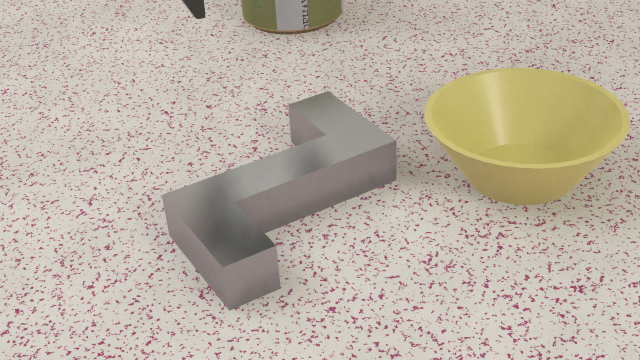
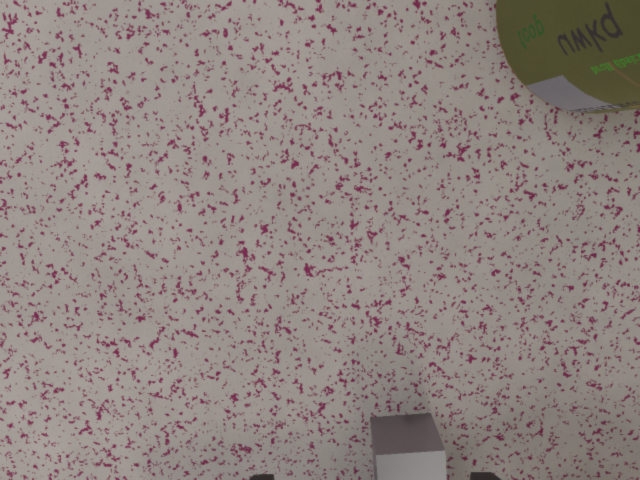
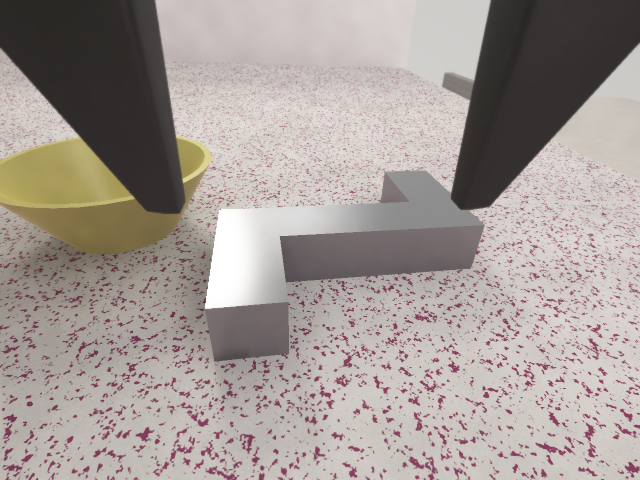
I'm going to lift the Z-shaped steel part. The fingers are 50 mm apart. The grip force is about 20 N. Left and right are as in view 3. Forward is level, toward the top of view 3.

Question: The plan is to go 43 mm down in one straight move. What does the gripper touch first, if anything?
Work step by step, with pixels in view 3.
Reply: Path of the gripper's tip: (324, 205) to (316, 363)
Height above the table: 74 mm to 31 mm
Nothing is in the way.
Answer: Nothing
